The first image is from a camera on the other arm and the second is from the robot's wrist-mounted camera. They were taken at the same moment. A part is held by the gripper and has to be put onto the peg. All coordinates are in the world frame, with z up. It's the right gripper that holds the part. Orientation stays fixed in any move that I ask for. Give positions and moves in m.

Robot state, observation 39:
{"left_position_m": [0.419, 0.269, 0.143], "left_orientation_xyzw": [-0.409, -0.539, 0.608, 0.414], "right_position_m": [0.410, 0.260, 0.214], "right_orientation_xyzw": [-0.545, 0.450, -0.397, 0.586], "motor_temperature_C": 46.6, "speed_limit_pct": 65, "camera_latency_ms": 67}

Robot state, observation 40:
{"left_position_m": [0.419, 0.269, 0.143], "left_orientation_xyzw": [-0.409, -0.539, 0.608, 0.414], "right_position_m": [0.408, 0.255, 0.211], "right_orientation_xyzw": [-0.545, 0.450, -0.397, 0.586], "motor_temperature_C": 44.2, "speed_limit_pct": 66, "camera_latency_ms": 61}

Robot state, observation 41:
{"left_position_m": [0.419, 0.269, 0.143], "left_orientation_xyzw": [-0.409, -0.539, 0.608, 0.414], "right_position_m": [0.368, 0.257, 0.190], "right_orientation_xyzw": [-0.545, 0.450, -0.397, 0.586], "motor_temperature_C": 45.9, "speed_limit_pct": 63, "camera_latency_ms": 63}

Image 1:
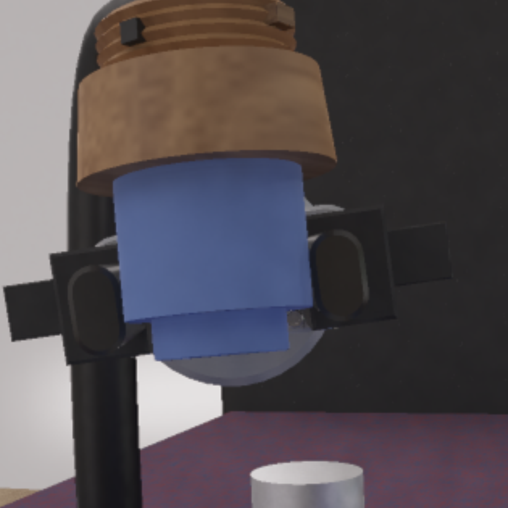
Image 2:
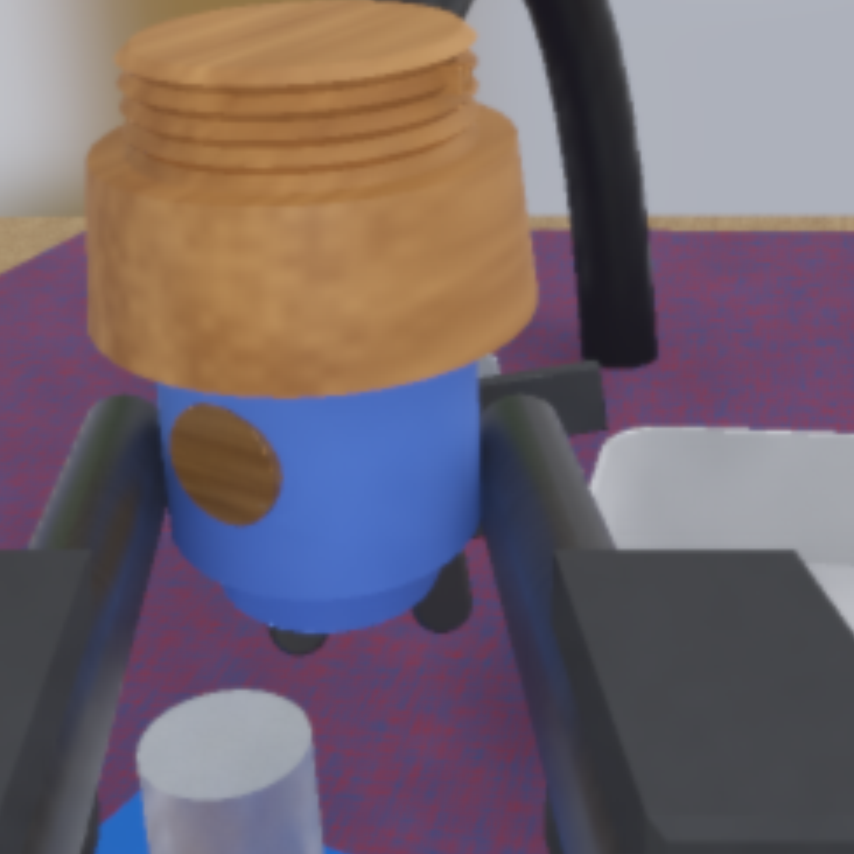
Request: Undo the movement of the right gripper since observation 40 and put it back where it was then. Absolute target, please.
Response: [0.408, 0.255, 0.211]
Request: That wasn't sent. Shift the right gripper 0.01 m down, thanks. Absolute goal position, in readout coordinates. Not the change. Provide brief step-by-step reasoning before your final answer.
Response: Now at [0.368, 0.257, 0.190]
Move by [0.000, 0.000, -0.010]
x: 0.368 + 0.000 = 0.368
y: 0.257 + 0.000 = 0.257
z: 0.190 - 0.010 = 0.180
Answer: [0.368, 0.257, 0.180]
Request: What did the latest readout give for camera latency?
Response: 63 ms
